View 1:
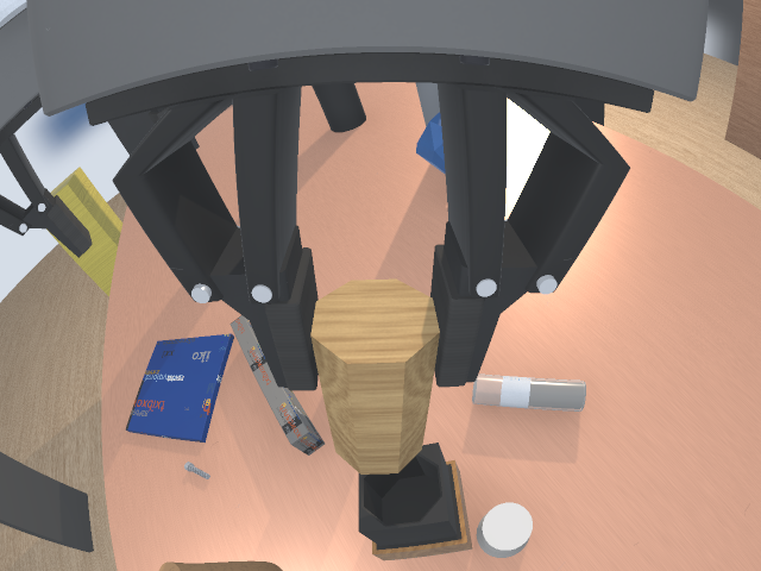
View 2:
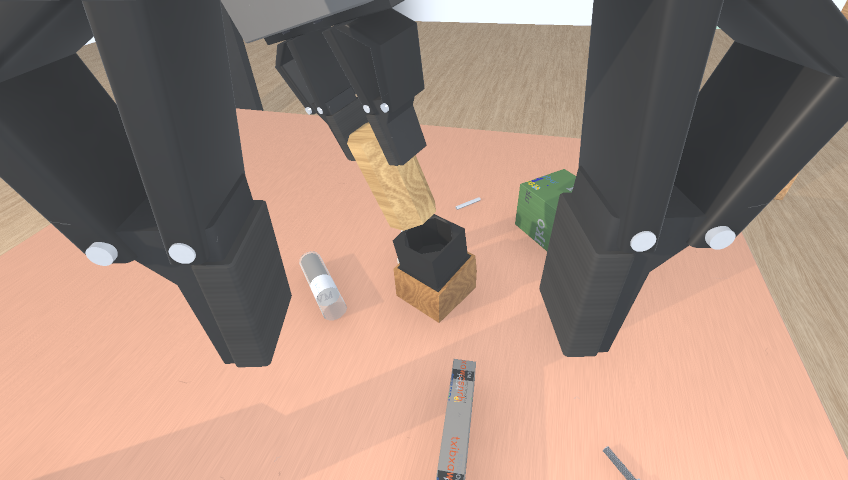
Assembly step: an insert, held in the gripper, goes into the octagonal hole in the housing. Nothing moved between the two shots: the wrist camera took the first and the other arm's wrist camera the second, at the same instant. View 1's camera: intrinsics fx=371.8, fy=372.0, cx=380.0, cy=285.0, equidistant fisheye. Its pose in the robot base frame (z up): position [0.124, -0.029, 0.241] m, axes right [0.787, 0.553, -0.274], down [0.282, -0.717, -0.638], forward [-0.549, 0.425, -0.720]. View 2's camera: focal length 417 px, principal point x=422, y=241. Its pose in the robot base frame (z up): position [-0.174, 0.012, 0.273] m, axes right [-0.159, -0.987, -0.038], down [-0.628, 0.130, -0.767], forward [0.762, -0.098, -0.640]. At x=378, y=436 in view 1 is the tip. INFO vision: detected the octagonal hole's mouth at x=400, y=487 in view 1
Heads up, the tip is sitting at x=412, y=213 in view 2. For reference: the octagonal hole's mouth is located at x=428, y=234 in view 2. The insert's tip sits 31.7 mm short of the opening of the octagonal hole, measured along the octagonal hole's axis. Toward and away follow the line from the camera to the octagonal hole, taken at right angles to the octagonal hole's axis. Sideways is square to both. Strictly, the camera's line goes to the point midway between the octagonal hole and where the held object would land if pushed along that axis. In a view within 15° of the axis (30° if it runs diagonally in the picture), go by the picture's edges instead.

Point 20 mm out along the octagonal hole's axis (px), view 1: x=388, y=471
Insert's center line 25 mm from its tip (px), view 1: x=377, y=402
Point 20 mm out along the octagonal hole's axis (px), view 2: x=424, y=216
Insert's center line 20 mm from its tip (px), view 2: x=401, y=190
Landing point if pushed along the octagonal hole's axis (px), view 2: x=419, y=243
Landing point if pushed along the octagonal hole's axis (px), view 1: x=397, y=466

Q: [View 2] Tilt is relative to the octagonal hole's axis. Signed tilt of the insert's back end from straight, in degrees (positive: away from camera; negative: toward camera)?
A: +12°

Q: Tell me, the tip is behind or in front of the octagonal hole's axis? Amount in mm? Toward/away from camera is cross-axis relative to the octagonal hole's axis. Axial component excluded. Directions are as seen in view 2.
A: 7.5 mm in front

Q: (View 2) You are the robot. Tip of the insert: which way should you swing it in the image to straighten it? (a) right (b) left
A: b

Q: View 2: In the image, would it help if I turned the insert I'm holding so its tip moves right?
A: No

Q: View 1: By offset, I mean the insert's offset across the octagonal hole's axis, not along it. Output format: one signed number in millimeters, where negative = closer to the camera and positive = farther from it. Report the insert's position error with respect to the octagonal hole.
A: 9.9

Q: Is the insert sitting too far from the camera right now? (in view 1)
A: Yes
